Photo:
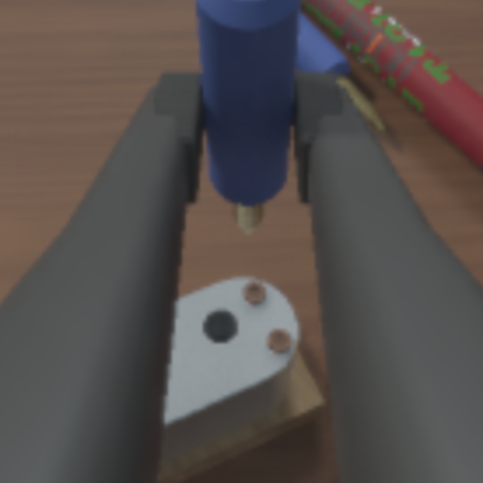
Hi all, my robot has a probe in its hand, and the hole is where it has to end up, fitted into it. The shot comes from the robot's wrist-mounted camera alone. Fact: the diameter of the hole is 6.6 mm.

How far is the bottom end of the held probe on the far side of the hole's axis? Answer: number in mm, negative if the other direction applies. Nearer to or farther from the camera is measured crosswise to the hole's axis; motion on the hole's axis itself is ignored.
1.0
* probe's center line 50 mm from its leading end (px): [248, 49]

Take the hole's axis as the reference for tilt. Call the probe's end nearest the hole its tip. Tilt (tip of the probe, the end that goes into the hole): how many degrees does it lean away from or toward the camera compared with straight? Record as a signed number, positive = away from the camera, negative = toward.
5°

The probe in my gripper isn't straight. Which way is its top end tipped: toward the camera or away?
Toward the camera.
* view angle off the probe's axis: 24°
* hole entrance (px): [220, 326]
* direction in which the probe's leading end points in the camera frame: [0.00, 0.54, 0.84]
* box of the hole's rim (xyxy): [202, 309, 238, 343]
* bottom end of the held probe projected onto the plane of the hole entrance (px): [242, 322]
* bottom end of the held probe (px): [248, 232]
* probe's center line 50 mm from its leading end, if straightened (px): [263, 20]

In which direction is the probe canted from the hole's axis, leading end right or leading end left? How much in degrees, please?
right, 2°

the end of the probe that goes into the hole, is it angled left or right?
right
